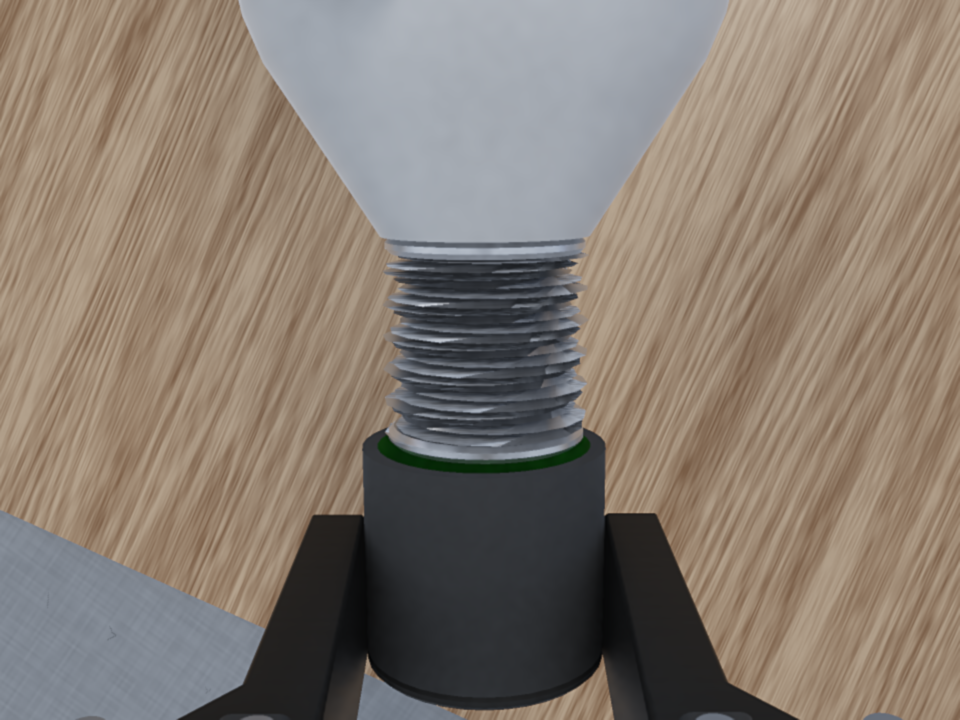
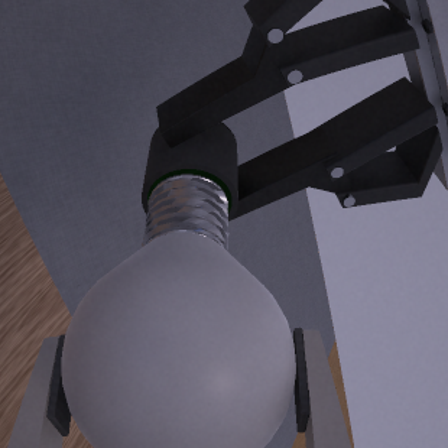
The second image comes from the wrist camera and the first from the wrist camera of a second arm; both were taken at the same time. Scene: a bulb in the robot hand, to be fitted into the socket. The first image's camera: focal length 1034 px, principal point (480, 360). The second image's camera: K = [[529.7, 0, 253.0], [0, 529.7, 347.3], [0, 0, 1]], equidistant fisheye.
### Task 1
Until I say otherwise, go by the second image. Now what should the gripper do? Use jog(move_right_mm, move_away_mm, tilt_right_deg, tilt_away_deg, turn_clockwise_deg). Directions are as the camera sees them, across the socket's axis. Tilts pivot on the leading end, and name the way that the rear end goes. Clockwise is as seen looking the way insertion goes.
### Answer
jog(0.4, 0.1, 0, 0, 0)
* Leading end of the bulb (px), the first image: (485, 438)
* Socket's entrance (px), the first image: (483, 442)
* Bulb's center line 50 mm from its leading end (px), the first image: (484, 34)
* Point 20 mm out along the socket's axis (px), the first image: (483, 287)
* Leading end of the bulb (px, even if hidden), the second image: (188, 202)
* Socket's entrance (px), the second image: (189, 201)
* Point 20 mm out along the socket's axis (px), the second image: (186, 247)
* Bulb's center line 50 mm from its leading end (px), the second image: (180, 333)
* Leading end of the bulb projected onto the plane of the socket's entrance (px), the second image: (188, 201)
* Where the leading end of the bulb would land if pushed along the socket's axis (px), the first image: (485, 442)
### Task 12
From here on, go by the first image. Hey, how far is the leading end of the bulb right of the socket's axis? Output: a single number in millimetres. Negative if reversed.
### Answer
0.3
